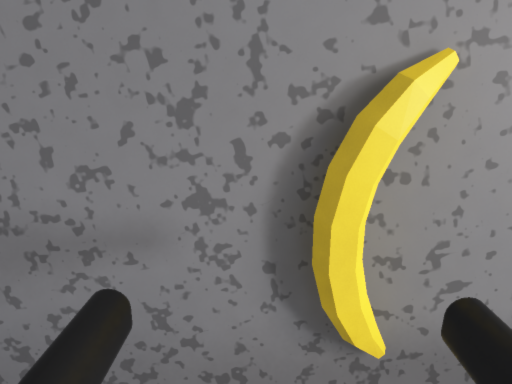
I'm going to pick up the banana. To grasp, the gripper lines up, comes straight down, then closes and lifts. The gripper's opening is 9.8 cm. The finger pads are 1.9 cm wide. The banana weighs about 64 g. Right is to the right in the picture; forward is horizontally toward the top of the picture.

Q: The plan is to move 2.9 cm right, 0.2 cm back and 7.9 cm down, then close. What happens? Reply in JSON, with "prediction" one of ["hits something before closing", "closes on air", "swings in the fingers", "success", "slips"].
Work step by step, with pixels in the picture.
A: Open fingertips: (239, 228) and (420, 232)
Their height above the table: 0.7 cm
Way in: clear.
The fingers overlap it by 1.7 cm from their tips.
Width at the pads: 2.6 cm
Once gripped, the pads press on it head-on.
Weight: about 64 g
Center of mass: (358, 220), 1.0 cm horizontally from the middle of where it's gripped
The pads can hold that.
Answer: {"prediction": "success"}

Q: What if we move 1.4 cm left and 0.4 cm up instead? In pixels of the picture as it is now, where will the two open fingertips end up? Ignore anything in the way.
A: (82, 322) and (403, 330)

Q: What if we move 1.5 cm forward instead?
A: (127, 272) and (449, 279)

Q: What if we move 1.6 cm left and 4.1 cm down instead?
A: (129, 256) and (355, 261)

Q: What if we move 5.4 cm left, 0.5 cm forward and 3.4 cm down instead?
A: (30, 250) and (267, 256)

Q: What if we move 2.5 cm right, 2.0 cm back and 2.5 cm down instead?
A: (220, 319) and (464, 325)

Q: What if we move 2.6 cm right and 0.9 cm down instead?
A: (217, 299) and (506, 306)

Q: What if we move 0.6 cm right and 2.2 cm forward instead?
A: (145, 249) and (474, 257)
